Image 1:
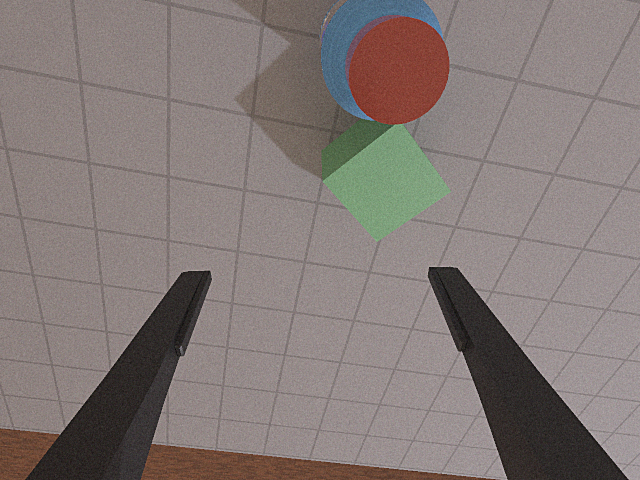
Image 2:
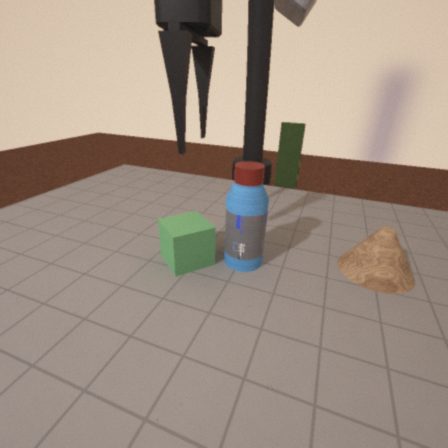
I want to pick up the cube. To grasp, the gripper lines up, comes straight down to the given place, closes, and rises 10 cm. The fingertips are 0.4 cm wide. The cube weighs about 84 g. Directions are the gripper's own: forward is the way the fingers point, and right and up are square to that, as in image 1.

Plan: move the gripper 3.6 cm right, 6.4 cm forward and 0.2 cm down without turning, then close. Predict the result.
The fingers miss it, and close on air.

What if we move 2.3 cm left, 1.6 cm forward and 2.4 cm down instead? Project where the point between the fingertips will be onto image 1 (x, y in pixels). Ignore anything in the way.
(262, 299)

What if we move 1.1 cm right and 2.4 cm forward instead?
(346, 235)

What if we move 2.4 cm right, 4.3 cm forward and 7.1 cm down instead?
(366, 335)

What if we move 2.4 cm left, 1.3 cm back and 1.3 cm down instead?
(244, 331)
